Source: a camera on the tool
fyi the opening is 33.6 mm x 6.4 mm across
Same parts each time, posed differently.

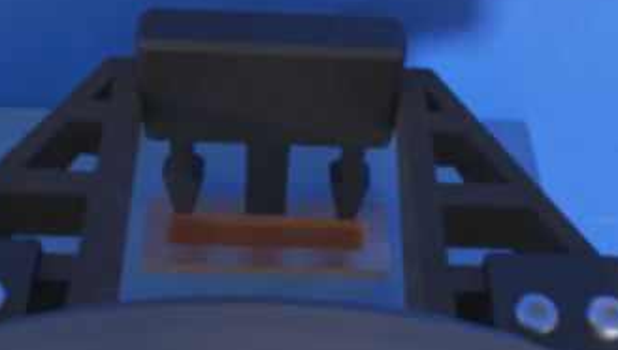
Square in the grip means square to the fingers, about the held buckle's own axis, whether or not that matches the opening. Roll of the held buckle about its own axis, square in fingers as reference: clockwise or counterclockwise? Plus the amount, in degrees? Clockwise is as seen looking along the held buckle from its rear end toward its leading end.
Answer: 0 degrees
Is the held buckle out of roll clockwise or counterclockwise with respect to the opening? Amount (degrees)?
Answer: 0 degrees
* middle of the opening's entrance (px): (266, 231)
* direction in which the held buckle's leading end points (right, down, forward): [-0.05, 0.72, 0.69]
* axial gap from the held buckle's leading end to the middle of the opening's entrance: 7 mm

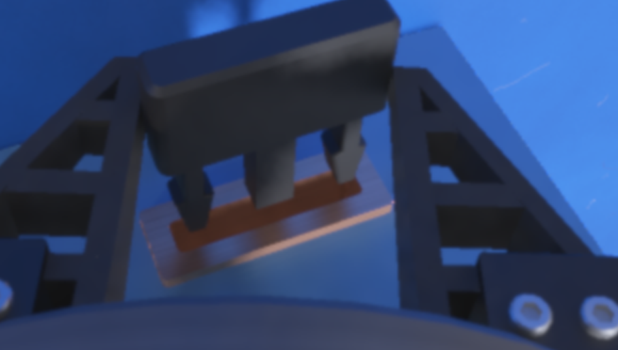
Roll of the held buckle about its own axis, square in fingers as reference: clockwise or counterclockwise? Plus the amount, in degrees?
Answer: counterclockwise, 23 degrees
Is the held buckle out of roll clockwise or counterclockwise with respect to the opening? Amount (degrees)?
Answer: 0 degrees
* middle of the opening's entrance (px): (267, 207)
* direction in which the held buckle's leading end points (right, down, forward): [-0.04, 0.64, 0.77]
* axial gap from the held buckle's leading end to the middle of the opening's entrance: 4 mm
